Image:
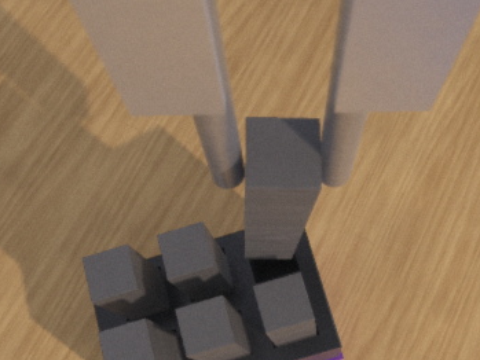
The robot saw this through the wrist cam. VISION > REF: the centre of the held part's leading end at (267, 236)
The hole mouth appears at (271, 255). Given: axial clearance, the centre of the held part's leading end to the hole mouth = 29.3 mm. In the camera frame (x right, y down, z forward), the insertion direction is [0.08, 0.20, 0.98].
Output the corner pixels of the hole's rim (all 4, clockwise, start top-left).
(243, 241), (287, 228), (300, 270), (255, 283)
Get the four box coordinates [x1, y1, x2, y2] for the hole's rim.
[243, 228, 300, 283]
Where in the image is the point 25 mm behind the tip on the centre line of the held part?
(270, 219)
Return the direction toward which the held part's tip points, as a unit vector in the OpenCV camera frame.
[-0.07, 0.14, 0.99]
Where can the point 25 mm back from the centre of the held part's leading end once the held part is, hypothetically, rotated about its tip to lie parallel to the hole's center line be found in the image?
(260, 215)
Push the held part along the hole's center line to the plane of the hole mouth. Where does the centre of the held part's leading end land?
(274, 255)
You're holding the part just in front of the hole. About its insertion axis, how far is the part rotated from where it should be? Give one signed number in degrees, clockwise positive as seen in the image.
+15°
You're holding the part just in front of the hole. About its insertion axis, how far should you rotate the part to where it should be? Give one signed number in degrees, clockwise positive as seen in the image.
-15°
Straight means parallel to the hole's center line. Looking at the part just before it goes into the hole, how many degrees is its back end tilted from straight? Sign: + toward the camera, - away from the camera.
+6°
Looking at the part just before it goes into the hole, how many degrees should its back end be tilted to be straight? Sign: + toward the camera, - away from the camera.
-6°
